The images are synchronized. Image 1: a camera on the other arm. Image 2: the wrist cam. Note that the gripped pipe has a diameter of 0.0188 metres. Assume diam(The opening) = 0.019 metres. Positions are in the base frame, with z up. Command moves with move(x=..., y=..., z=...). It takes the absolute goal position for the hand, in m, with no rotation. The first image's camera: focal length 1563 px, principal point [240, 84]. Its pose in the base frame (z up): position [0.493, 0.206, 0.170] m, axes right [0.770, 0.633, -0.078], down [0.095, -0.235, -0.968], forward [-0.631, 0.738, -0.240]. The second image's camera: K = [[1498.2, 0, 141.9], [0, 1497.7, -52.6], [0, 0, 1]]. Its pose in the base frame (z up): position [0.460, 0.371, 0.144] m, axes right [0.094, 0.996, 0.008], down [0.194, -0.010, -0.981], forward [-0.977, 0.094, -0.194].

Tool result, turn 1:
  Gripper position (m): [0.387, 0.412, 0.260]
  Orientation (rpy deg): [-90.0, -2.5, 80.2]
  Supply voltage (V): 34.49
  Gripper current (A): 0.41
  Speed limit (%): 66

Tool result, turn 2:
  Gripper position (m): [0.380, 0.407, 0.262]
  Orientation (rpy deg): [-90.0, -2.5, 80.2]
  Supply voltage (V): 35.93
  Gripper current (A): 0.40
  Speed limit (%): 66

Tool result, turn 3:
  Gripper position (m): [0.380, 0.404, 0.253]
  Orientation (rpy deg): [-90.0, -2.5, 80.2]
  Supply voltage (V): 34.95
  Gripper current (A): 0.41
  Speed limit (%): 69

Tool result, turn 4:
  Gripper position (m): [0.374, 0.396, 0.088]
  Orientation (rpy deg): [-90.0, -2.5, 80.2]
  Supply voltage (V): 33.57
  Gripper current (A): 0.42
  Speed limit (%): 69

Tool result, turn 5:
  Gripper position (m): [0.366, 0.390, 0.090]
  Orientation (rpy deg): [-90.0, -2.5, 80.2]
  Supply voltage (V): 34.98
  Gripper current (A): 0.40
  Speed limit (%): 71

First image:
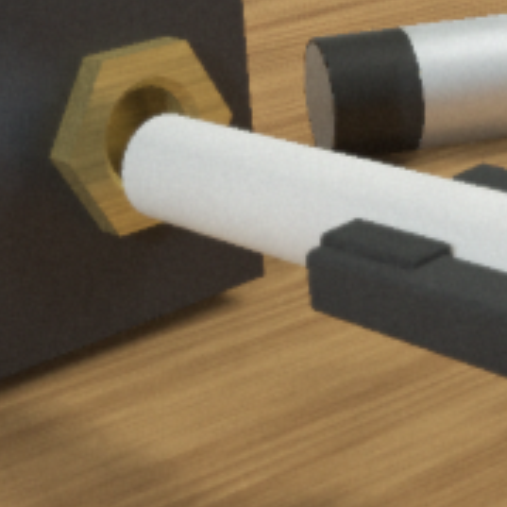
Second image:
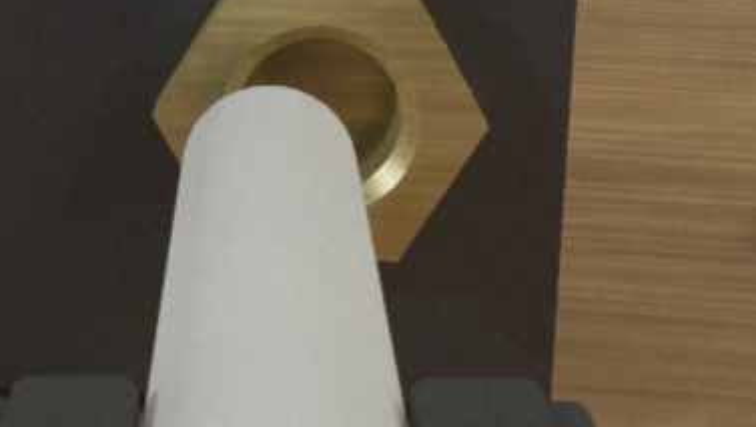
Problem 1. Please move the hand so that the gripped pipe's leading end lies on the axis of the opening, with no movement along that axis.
move(x=0.367, y=0.396, z=0.092)
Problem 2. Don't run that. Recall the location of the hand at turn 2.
[0.380, 0.407, 0.262]
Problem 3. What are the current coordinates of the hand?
[0.366, 0.390, 0.090]
